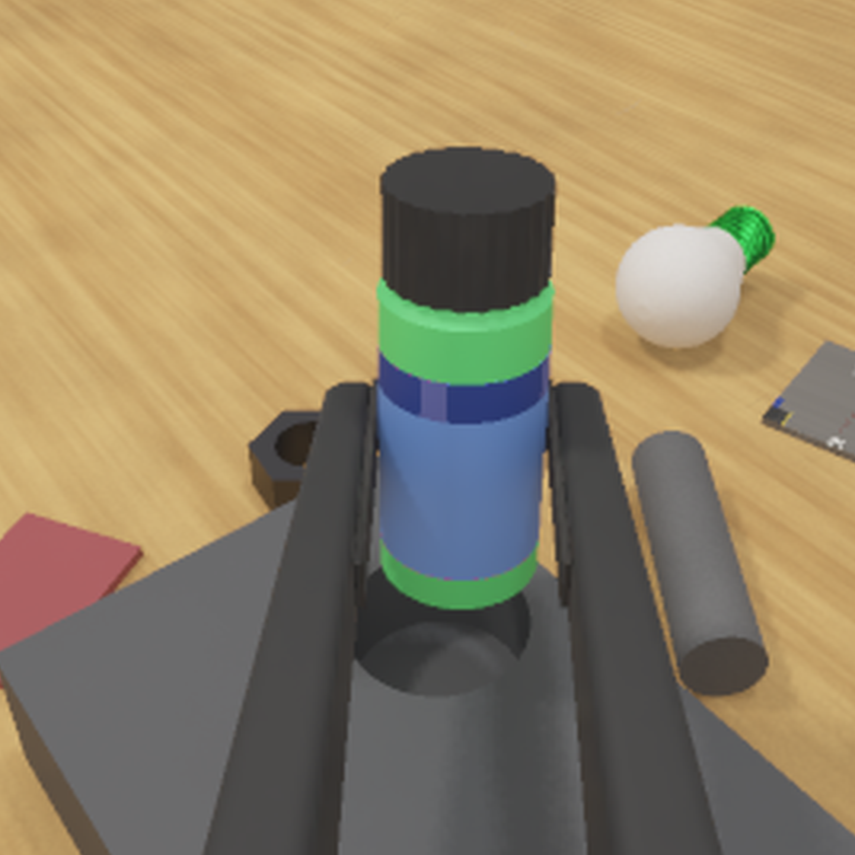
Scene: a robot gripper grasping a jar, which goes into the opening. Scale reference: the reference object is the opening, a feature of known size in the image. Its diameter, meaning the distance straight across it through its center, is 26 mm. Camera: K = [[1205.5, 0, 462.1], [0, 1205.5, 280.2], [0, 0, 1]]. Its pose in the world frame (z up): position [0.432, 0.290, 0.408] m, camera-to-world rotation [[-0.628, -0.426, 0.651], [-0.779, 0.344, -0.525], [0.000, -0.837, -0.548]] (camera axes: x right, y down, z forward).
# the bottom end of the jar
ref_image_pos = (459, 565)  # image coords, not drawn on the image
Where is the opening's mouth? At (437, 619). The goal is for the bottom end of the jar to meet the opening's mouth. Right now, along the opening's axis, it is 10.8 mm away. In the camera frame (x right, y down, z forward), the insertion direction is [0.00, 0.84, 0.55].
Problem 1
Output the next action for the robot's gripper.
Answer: Swing the jar's back end 6° toward the viewer, pivoting on its bottom. Move the jar 3.0 mm to the left. Then push it straight in.
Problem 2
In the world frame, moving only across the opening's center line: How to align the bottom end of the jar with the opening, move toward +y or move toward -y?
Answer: +y
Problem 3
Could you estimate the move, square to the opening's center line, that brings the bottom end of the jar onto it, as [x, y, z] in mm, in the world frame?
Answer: [2.0, 2.2, 0.0]
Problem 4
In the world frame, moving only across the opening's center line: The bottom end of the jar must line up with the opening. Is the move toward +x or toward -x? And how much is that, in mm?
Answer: 2.0 mm +x
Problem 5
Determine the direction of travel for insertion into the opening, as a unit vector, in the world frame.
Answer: [0.00, 0.00, -1.00]
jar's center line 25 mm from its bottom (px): (462, 410)
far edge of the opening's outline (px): (437, 551)
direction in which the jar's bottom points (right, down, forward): [-0.02, 0.89, 0.46]
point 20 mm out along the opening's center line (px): (436, 514)
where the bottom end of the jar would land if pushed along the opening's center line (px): (459, 620)
